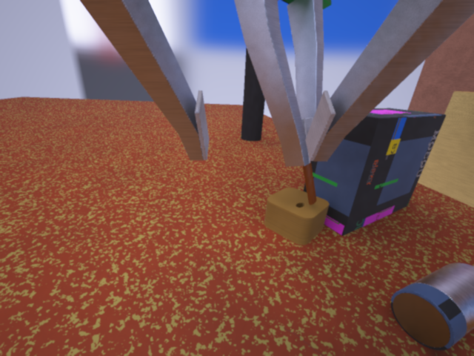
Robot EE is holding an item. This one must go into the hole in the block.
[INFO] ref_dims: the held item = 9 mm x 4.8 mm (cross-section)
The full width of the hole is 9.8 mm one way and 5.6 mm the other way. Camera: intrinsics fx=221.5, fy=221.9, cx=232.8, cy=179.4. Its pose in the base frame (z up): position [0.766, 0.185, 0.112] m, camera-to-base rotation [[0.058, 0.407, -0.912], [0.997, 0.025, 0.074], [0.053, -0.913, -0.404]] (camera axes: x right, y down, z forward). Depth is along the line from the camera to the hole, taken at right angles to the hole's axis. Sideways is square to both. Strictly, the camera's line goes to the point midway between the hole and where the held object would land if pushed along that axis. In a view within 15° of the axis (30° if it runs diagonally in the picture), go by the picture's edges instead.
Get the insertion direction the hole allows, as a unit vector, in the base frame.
[0.00, 0.00, -1.00]
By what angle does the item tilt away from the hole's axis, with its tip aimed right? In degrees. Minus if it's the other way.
17
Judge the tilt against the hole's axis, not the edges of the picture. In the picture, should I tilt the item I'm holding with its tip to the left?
Yes
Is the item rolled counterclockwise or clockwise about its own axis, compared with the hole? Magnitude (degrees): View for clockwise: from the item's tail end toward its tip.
Unclear from this view: somewhere between 31° clockwise and 8° counterclockwise. I'd look again from closer, or from another side.
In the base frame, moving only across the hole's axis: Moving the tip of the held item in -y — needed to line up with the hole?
yes
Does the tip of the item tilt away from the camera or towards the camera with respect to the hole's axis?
away
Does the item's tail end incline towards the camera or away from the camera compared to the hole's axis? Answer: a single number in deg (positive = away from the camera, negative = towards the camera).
-11
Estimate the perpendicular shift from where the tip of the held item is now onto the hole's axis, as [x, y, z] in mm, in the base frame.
[-1.8, -8.7, 0.0]
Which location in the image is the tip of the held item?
[312, 201]
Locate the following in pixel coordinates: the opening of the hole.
[300, 205]
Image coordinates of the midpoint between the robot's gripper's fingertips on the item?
[304, 162]
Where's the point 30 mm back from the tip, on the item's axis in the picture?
[307, 168]
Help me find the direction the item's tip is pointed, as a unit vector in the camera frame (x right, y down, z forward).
[0.29, 0.85, 0.45]
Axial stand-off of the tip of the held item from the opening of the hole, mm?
4 mm
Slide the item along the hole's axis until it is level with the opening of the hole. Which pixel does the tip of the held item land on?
[311, 206]
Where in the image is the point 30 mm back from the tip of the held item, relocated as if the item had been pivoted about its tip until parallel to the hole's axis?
[320, 166]
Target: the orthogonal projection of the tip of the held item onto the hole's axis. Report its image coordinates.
[301, 200]
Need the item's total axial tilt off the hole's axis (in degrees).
20°
